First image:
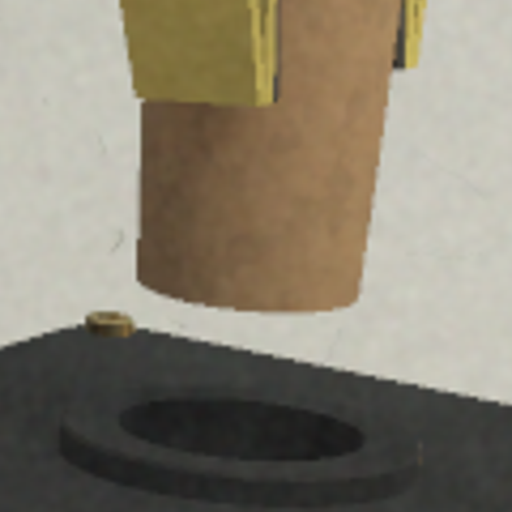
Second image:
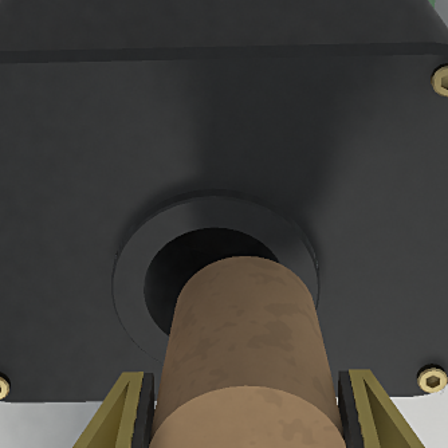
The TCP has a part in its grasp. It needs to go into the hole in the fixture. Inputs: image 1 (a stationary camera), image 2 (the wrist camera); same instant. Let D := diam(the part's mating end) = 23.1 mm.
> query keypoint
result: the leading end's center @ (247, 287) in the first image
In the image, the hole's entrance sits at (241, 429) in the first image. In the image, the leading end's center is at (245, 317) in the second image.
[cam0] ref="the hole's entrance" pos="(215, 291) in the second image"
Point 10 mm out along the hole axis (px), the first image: (250, 324)
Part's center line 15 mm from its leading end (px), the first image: (261, 131)
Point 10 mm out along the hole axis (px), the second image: (214, 327)
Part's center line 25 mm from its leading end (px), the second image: (247, 434)
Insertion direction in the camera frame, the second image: [0.01, -0.33, 0.95]
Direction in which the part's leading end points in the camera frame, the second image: [0.01, -0.33, 0.95]
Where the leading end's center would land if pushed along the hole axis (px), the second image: (244, 273)
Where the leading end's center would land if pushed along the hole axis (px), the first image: (236, 414)
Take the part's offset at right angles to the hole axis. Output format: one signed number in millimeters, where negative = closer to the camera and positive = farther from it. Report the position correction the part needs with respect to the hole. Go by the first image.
-5.7
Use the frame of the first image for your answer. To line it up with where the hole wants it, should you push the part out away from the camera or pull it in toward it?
Pull in
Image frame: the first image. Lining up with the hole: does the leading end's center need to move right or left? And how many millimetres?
Right, 0.6 mm
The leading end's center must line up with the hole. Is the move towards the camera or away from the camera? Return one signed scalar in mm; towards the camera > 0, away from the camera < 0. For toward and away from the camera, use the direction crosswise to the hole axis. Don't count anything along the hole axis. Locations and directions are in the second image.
-3.3
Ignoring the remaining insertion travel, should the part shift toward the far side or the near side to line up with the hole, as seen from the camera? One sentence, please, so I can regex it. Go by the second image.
It should shift toward the far side.
